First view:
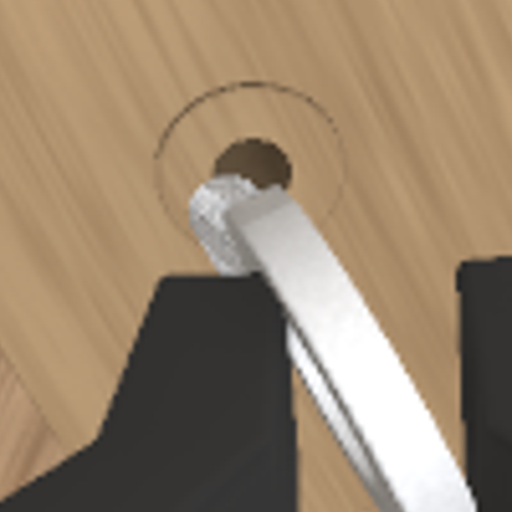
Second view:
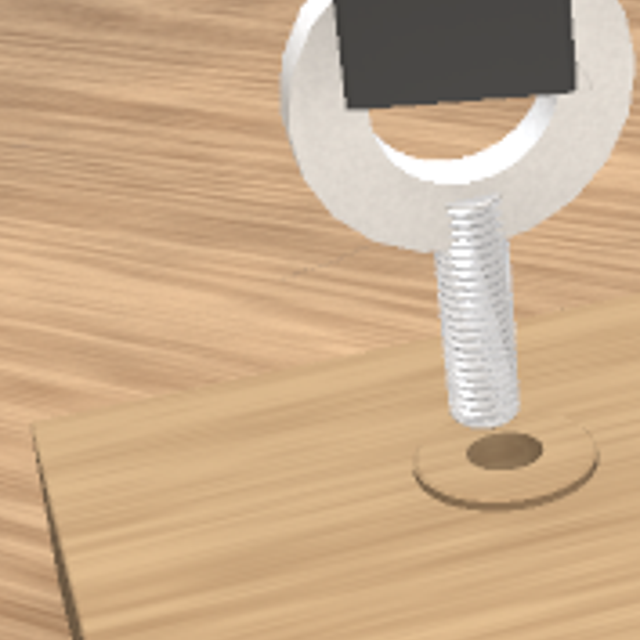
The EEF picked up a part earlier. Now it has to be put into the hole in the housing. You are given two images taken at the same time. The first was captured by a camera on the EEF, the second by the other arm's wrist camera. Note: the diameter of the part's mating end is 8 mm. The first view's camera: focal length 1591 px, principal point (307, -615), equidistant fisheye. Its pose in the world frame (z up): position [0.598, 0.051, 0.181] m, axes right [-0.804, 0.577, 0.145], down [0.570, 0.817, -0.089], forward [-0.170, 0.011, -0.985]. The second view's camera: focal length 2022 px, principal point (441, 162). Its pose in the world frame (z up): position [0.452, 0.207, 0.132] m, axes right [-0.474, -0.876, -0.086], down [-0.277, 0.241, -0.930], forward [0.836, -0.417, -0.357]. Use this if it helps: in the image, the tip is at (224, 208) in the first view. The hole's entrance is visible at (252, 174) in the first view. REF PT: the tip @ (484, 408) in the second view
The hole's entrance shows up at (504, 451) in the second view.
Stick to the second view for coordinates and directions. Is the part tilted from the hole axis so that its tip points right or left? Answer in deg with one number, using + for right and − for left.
-0.4

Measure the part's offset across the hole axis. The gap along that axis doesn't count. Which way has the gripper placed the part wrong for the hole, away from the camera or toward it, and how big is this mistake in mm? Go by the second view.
Away from the camera, 4 mm.

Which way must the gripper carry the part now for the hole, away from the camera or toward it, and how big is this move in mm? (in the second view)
Toward the camera, 4 mm.

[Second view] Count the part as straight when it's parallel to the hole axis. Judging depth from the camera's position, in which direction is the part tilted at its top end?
Toward the camera's position

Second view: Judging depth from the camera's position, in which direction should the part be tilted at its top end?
Away from the camera's position
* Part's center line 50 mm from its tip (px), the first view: (392, 440)
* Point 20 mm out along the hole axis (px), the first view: (276, 255)
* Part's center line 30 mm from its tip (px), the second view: (465, 173)
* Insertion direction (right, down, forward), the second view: [0.09, 0.93, 0.36]
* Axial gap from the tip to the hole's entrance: 3 mm
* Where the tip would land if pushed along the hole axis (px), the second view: (487, 436)
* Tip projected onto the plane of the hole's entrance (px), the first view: (221, 195)

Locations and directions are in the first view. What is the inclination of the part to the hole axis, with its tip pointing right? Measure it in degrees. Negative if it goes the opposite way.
-9.1
